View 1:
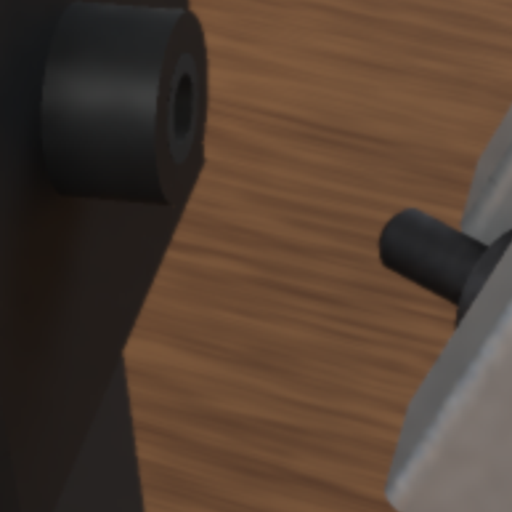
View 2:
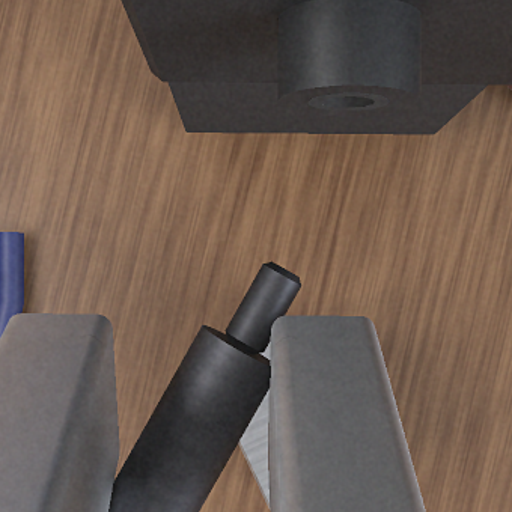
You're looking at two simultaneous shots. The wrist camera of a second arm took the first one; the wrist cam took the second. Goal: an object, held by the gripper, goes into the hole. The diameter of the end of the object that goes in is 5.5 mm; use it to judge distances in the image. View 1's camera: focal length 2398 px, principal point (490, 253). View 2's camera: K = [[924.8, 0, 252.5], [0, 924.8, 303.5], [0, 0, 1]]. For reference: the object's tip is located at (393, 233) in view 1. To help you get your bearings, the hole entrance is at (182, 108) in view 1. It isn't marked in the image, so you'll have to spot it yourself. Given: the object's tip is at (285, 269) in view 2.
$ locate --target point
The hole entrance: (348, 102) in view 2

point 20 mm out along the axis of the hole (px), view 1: (415, 128)
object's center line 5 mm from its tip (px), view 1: (440, 258)
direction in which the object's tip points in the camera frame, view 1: [-0.79, -0.41, 0.46]
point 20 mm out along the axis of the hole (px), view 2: (347, 274)
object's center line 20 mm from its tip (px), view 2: (205, 410)
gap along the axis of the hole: 19.3 mm
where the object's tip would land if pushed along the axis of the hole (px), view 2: (286, 112)
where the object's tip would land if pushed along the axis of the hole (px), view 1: (167, 213)

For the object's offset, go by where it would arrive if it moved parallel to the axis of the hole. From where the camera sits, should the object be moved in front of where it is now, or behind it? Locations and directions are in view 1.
behind

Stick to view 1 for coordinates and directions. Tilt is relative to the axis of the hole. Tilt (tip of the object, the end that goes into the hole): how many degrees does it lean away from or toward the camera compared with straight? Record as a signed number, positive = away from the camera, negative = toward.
22.4°

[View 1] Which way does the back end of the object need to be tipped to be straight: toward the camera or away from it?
The back end needs to be tipped away from the camera.

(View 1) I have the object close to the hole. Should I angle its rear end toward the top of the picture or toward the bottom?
Top

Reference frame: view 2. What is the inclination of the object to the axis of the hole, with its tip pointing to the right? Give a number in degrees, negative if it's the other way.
29.1

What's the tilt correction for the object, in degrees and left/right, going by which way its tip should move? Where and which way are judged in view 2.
29.1° left

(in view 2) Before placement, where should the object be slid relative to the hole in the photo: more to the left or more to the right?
It should be slid more to the right.

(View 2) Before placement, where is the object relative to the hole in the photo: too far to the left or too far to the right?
It's too far to the left.
